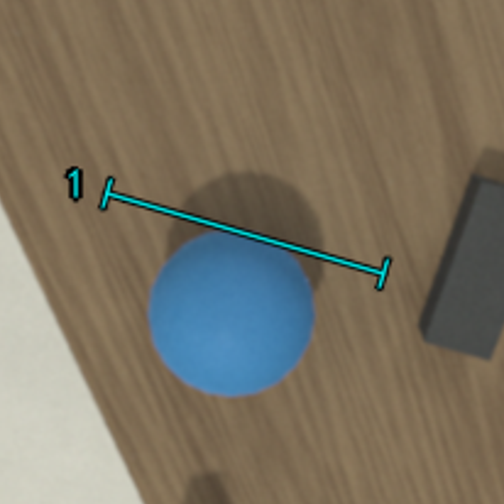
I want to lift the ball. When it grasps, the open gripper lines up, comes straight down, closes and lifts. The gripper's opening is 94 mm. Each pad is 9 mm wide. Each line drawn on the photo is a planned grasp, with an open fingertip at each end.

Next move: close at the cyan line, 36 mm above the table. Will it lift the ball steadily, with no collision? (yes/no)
no
